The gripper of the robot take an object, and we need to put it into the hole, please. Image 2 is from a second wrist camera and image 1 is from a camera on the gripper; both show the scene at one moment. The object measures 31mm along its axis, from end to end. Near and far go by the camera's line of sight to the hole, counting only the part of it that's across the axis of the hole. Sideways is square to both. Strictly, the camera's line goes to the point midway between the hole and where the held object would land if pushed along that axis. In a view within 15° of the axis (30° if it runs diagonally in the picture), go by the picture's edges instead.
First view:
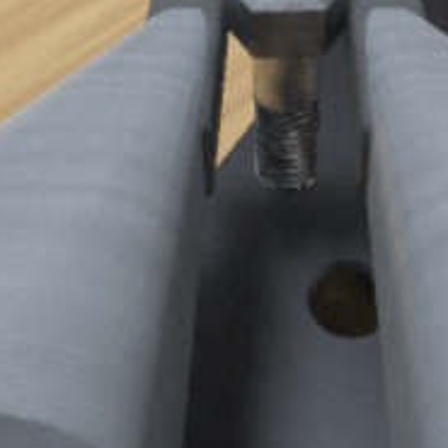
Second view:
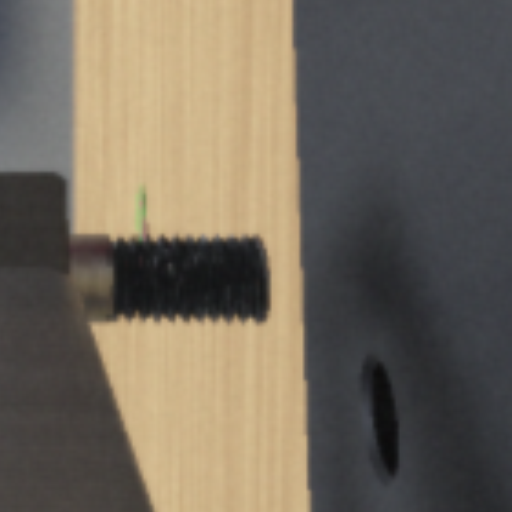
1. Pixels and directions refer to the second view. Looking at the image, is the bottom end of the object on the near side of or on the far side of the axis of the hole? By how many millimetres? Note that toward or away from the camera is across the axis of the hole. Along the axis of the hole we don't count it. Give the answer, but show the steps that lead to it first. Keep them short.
The second view: leading end at [262, 278], hole at [378, 418]
The first view: leading end at [287, 169], hole at [348, 297]
Let g be the gap along the axis, d the offset away from the second view's camera, and s the offset downward in the second view
s ≈ -11.0 mm
In the second view it looks 8.7 mm out along the axis: 0.96 g + 0.28 d + 0.02 s = 8.7
In the first view it looks -8.8 mm across the axis (right is positive): -0.99 d - 0.14 s = -8.8
Solving: g = 6.2 mm, d = 10.4 mm
So: Far side, 10.4 mm

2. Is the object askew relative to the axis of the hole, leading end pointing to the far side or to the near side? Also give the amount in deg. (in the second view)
0 degrees

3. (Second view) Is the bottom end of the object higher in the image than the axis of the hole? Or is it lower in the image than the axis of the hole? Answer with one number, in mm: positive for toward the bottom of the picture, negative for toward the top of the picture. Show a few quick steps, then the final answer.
Leading end at [262, 278], hole at [378, 418]
Gap along the axis ≈ 6.2 mm
Pushed straight in, it lands at [330, 279]
Its miss has a component of 139.0 px toward the top of the picture
Scale that way ≈ 12.67 px/mm
Offset = 139.0 / 12.67 = 11.0 mm
So: -11.0
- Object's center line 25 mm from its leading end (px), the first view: [286, 12]
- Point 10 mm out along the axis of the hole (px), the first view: [352, 242]
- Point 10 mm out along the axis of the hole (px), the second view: [252, 417]
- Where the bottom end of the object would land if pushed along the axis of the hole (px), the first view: [287, 202]

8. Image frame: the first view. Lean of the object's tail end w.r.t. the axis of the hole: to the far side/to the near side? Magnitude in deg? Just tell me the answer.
0 degrees
